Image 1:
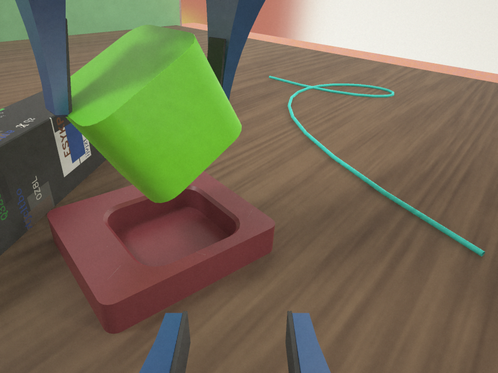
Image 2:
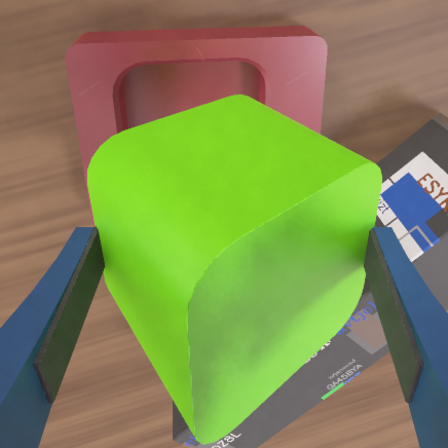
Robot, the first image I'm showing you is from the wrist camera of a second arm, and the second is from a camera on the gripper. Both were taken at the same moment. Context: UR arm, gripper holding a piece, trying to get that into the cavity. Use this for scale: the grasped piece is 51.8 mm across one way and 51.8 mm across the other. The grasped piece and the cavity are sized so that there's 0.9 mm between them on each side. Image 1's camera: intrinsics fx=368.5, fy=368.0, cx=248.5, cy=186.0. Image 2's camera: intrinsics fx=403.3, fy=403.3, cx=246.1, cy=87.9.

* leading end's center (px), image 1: (176, 146)
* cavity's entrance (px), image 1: (172, 219)
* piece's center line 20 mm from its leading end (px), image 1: (152, 114)
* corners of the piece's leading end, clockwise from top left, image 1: (111, 165), (187, 98), (250, 125), (162, 211)
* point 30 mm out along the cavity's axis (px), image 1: (168, 167)
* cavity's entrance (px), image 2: (195, 131)
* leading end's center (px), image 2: (187, 192)
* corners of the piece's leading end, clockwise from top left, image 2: (80, 144), (258, 86), (255, 223), (109, 308)
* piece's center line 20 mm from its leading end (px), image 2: (230, 233)
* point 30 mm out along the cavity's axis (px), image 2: (199, 176)
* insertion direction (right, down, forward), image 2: [-0.16, -0.36, 0.92]
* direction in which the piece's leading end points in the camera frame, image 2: [-0.63, -0.32, 0.70]
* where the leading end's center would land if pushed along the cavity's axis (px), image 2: (185, 128)
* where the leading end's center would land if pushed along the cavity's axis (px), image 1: (180, 218)

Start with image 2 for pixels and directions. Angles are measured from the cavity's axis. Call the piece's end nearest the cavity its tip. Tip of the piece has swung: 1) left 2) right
1

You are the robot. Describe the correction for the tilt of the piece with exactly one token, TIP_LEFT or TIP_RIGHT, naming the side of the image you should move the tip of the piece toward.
TIP_RIGHT

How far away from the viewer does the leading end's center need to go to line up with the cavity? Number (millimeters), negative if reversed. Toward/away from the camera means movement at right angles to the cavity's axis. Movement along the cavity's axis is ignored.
+1.8

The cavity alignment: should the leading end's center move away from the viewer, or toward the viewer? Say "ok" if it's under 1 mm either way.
away

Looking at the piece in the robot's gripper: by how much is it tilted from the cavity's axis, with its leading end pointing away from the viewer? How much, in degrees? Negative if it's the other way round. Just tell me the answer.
-3

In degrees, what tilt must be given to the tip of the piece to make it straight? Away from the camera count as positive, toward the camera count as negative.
+3°

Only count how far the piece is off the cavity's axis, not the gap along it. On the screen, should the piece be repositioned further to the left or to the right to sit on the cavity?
It should be repositioned further to the right.

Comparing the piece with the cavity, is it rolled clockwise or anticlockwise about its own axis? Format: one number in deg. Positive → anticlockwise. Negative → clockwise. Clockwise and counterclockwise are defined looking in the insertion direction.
+1
